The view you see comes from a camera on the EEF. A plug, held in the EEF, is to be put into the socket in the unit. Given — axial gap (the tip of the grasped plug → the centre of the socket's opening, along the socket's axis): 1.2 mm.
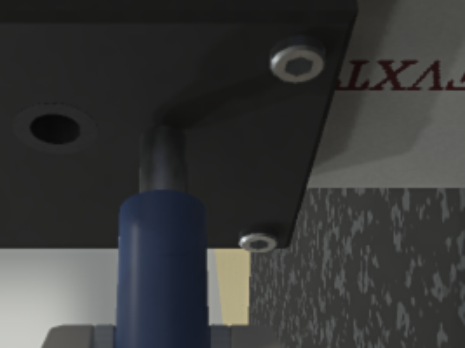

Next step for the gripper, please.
Shift the plug 13 mm left and 2 mm away from the camera. Then slide it straight in.
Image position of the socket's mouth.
(55, 129)
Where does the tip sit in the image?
(163, 133)
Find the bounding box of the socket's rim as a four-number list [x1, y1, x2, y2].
[29, 113, 81, 143]
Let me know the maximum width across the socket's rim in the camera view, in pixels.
51 px
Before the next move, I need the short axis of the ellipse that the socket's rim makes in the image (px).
30 px
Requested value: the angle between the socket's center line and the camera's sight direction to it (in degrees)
54 degrees
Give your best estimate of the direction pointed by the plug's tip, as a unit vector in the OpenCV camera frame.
[0.01, -0.87, 0.49]
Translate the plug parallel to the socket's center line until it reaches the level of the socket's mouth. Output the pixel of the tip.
(163, 125)
